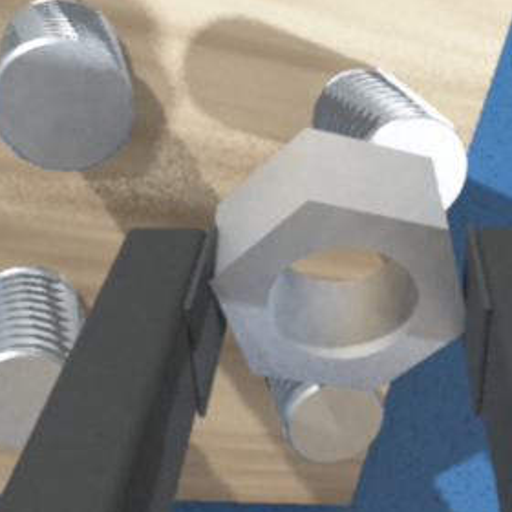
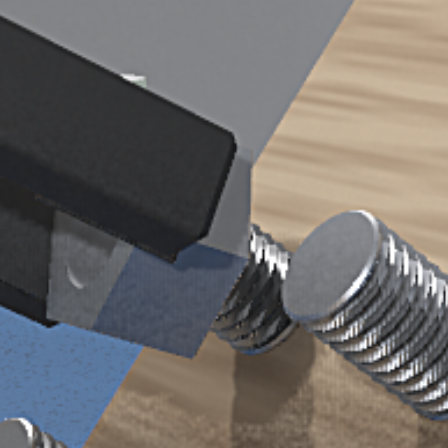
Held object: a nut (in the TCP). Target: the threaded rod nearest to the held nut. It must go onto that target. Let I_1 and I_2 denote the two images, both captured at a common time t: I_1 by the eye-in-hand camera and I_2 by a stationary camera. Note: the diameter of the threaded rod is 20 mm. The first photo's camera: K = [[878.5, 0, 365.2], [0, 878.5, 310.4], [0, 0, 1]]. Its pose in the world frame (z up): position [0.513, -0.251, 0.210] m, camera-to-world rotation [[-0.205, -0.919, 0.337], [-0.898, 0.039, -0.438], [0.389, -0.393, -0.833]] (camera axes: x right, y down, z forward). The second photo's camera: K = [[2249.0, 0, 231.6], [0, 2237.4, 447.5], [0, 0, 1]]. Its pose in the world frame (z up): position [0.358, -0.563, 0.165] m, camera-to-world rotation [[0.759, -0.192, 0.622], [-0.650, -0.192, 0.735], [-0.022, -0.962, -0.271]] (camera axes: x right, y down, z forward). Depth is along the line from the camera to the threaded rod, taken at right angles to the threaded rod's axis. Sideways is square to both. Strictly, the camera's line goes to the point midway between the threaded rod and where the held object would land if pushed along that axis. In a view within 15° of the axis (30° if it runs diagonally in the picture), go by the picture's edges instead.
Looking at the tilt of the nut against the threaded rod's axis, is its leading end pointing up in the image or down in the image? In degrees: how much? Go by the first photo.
13° up
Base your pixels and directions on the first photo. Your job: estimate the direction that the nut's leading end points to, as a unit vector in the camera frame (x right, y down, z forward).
[-0.06, -0.68, 0.73]
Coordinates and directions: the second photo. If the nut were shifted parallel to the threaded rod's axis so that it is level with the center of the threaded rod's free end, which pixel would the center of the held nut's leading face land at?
(250, 289)
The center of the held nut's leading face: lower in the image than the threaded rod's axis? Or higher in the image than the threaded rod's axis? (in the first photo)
lower
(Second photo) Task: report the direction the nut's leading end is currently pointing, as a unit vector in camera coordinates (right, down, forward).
[0.87, 0.24, 0.44]
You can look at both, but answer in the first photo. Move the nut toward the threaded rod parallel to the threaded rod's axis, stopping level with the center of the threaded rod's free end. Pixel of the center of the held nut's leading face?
(320, 201)
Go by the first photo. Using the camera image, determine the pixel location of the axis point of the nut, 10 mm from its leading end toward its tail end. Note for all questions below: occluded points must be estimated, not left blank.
(341, 272)
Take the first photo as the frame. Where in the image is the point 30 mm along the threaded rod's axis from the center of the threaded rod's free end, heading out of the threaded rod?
(487, 249)
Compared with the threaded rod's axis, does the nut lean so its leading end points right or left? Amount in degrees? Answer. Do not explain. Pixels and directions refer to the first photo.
12° right
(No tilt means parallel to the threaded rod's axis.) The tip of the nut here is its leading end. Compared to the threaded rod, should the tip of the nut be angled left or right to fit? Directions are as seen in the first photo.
Left.
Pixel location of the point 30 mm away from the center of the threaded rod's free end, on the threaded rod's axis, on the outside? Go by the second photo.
(186, 153)
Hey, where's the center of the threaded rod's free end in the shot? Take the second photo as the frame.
(327, 263)
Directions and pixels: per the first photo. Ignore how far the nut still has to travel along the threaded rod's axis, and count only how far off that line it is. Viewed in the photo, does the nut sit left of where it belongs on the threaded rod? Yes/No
Yes
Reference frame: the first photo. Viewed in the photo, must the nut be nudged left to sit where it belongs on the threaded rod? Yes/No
No
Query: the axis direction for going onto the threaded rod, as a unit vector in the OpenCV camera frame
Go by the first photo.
[-0.29, -0.47, 0.83]
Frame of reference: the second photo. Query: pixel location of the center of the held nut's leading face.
(198, 251)
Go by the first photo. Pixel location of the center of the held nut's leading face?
(338, 229)
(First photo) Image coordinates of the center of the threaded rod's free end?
(414, 173)
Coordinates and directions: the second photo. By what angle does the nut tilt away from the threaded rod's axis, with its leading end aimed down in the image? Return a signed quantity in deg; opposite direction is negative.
-18
